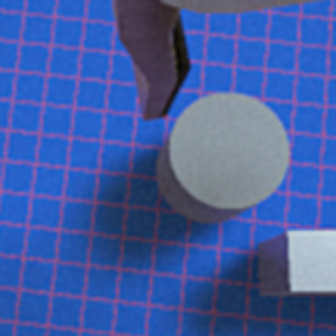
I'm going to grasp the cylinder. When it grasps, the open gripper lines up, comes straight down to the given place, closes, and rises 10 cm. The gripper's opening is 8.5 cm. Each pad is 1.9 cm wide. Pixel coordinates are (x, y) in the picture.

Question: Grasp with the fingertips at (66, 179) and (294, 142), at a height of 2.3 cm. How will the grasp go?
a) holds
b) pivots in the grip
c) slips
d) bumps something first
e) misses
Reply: a
